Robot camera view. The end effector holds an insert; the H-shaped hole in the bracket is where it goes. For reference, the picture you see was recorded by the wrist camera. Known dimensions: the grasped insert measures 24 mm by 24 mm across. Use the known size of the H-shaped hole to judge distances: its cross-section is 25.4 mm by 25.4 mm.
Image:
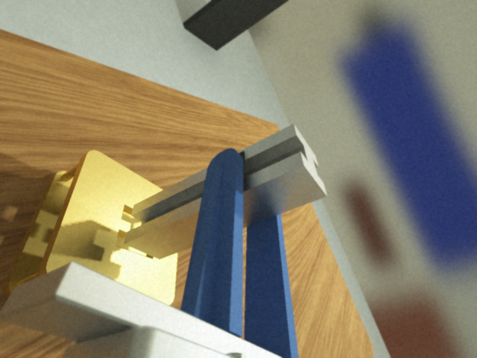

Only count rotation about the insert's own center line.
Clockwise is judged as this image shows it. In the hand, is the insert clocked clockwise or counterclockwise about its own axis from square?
Counterclockwise
